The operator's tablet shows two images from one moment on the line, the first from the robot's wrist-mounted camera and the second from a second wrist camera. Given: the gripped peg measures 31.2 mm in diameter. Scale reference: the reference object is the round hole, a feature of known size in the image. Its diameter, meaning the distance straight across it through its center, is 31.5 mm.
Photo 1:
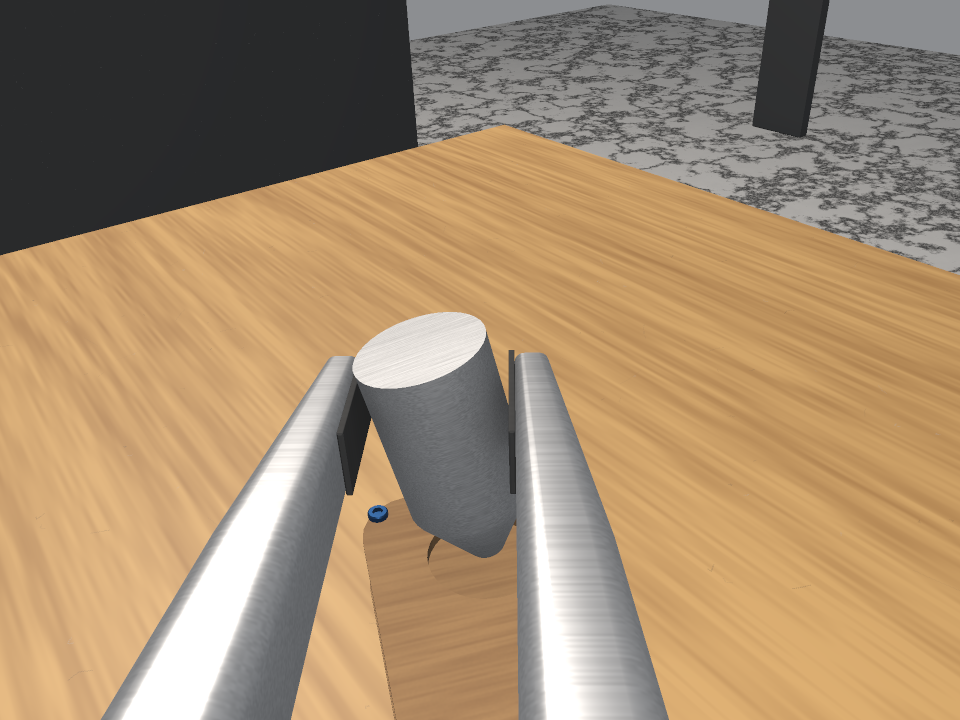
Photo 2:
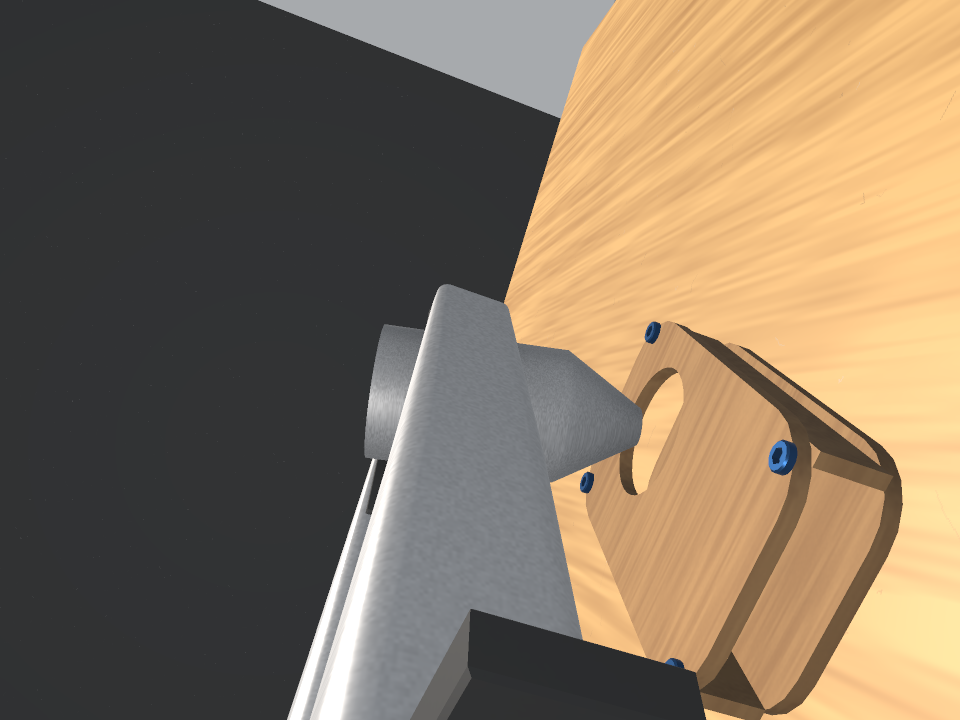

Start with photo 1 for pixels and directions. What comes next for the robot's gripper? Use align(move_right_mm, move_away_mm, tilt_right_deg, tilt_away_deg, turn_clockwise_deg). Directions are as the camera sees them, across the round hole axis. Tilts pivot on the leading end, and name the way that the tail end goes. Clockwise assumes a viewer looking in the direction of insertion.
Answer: align(-0.4, 0.9, 12, -1, 0)
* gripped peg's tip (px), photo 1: (487, 545)
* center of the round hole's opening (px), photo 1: (486, 552)
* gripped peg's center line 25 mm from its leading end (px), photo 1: (462, 472)
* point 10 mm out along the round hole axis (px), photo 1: (485, 524)
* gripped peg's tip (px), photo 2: (637, 426)
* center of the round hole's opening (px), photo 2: (649, 430)
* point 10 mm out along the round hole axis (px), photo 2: (611, 417)
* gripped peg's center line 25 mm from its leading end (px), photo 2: (532, 412)
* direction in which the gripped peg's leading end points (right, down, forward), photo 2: [0.99, 0.14, 0.04]
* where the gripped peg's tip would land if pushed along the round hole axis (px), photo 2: (650, 431)
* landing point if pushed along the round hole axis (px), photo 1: (488, 554)
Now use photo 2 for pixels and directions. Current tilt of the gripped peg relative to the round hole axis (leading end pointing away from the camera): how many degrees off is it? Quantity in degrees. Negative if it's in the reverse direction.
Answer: -7
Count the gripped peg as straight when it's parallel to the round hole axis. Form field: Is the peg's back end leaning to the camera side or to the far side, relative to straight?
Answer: The back end leans 7° to the far side.
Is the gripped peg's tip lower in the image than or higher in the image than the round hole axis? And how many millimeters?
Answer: 0.1 mm lower
